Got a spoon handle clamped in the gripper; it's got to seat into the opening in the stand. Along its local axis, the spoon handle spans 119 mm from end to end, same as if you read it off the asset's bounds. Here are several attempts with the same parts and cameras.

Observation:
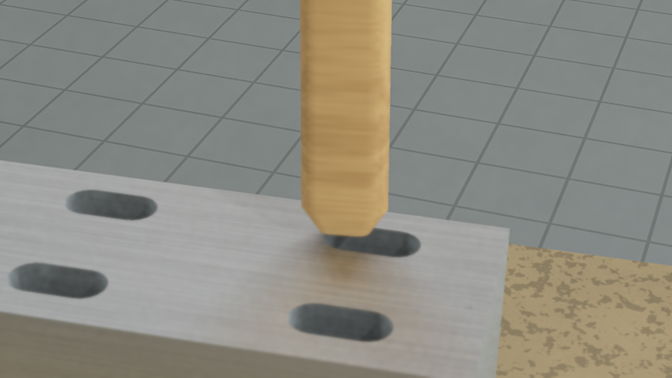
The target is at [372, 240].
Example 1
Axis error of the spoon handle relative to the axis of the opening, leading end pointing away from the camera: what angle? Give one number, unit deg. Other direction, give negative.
-6
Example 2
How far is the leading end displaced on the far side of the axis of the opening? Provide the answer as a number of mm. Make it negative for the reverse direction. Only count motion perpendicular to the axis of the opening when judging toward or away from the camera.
+1.0
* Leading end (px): [344, 230]
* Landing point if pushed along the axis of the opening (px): [344, 236]

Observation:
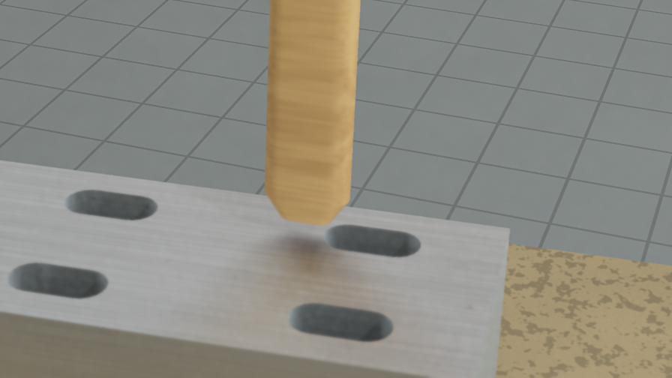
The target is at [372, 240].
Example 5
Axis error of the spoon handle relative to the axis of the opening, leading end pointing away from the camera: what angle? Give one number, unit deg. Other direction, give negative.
-6
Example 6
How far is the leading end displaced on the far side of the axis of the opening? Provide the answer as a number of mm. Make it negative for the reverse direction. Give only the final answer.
+1.8
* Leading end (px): [306, 218]
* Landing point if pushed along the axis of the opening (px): [305, 232]

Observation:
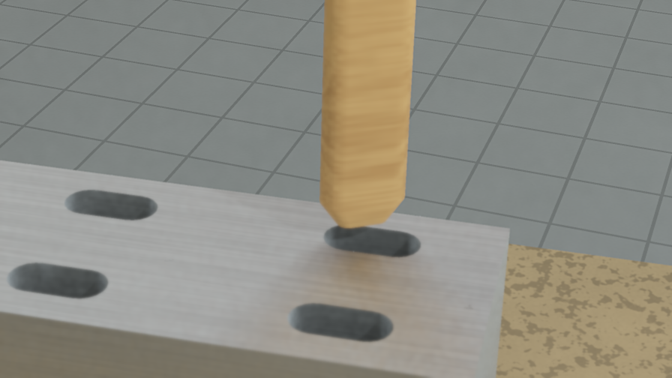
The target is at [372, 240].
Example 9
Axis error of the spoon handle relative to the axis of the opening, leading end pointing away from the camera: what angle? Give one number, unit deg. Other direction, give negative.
0
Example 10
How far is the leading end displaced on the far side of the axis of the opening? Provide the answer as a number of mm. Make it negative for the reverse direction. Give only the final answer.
+2.2
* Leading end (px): [361, 220]
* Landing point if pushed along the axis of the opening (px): [360, 232]

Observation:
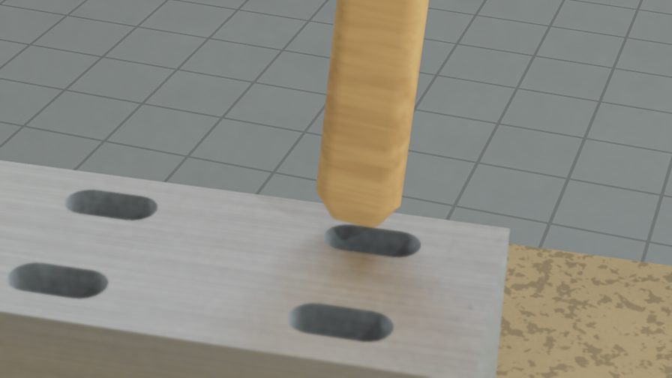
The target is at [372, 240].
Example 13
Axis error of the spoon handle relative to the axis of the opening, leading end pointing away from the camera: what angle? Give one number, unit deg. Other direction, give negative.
-3
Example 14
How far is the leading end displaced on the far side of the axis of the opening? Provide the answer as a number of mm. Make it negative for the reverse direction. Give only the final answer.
+3.3
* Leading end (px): [355, 218]
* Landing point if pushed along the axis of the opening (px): [355, 228]

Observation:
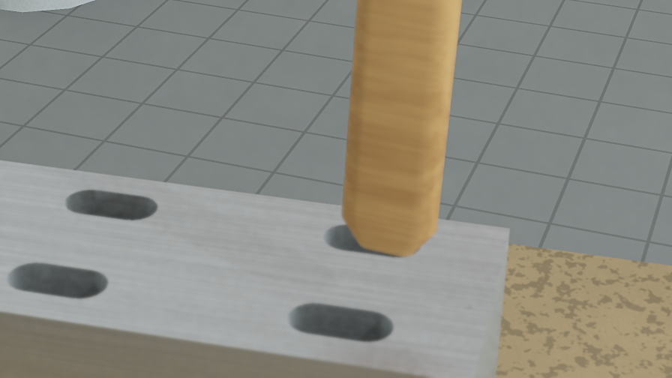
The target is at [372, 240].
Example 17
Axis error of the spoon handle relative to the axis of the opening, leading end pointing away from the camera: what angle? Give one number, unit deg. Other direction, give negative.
0
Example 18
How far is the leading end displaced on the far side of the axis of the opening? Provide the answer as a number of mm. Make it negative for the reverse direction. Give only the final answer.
-20.7
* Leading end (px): [386, 246]
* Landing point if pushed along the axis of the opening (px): [383, 316]
